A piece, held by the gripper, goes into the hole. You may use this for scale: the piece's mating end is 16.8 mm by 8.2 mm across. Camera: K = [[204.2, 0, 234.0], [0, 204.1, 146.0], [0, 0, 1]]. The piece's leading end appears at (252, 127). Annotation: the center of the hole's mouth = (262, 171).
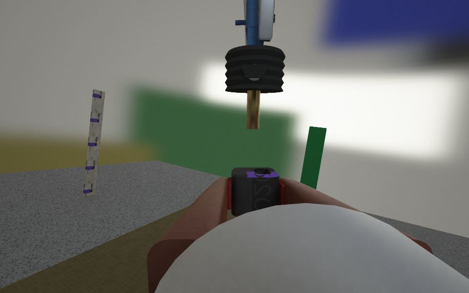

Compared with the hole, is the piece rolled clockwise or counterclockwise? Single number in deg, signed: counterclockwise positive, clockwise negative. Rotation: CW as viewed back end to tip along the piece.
-5

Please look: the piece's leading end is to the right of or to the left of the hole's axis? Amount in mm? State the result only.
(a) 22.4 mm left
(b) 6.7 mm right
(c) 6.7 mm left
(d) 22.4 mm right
c

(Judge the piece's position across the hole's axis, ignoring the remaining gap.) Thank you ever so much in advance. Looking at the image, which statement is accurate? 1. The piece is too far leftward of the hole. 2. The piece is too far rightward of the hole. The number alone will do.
1

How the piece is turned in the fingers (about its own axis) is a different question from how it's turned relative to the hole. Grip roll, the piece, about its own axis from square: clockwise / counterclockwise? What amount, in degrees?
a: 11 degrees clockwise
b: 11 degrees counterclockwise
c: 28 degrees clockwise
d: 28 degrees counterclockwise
a

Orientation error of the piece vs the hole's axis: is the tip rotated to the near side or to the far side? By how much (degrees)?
far side, 7 degrees

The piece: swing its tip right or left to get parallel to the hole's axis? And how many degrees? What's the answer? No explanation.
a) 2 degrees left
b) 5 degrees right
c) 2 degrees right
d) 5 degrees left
c

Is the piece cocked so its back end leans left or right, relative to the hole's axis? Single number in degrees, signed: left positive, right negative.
-2

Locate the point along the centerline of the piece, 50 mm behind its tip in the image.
(255, 47)

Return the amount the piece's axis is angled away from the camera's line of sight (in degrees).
84 degrees

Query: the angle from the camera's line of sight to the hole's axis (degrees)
79 degrees

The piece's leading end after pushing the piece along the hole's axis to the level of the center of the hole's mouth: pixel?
(252, 171)
